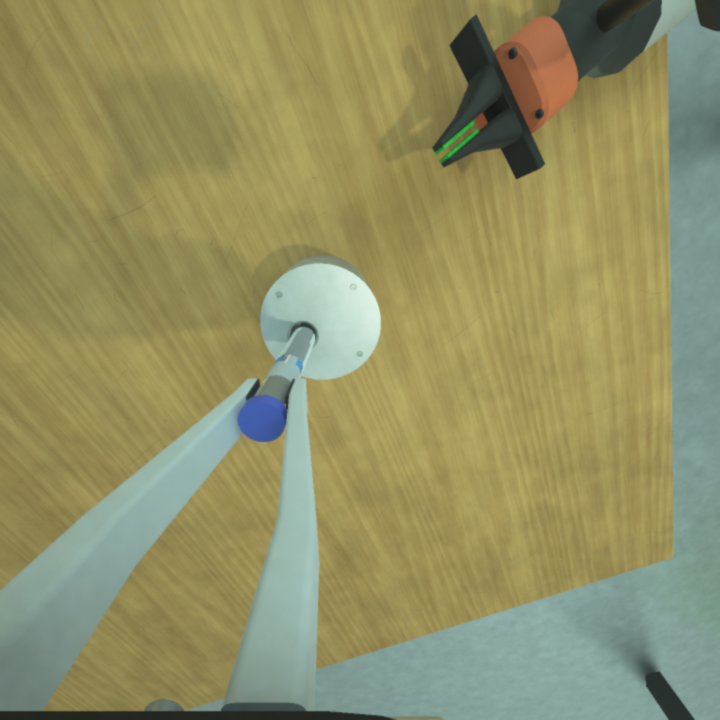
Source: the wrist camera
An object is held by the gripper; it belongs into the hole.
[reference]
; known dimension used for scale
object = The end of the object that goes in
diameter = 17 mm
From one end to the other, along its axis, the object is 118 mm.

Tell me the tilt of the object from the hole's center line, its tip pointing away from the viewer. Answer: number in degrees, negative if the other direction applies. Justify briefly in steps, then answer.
If it were straight, the object would be seen about 19° from end-on
It's seen about 20° from end-on
Its back end leans 20 - 19 = 1° away from the viewer, so its tip points toward the viewer
=> -1
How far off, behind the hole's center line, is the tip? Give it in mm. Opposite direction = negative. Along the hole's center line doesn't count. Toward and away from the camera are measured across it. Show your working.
Tip at [304, 337], hole at [302, 336]
Gap along the axis ≈ 7.1 mm
Pushed straight in, it lands at [304, 334]
Its miss has a component of 1.9 px toward the viewer
Scale that way ≈ 1.22 px/mm
Offset = 1.9 / 1.22 = 1.6 mm
=> -1.6
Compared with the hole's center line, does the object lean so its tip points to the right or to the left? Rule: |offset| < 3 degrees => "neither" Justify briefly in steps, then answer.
Tip at [304, 337]
50 mm back along its center line: [291, 362]
If it were straight, that would be at [297, 362]
The difference has a component of 5.4 px to the left
At about 1.64 px/mm, that's 5.4 / 1.64 = 3.3 mm
Its back end leans asin(3.3 / 50) = 4° that way, so its tip points to the right
=> right
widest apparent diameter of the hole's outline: 27 px
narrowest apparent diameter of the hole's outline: 25 px
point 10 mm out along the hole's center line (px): [301, 340]
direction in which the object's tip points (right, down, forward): [0.00, -0.37, 0.93]
